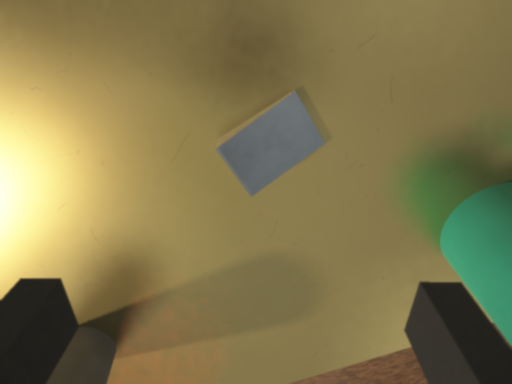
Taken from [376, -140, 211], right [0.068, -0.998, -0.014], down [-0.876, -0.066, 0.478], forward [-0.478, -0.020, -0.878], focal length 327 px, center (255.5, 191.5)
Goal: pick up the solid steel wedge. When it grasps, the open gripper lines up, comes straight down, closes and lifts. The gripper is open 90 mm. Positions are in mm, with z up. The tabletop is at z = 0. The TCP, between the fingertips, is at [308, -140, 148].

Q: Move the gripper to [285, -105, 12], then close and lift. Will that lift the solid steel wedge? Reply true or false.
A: false

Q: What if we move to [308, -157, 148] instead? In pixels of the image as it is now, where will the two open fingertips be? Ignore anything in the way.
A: [139, 303] and [474, 306]

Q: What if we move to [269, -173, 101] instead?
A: [216, 285] and [414, 287]

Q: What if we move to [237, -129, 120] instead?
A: [112, 364] and [313, 366]

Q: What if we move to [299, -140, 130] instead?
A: [106, 277] and [378, 280]

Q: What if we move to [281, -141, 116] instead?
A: [132, 286] and [359, 288]

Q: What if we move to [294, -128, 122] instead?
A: [85, 268] and [335, 270]

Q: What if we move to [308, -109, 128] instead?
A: [9, 245] and [289, 247]
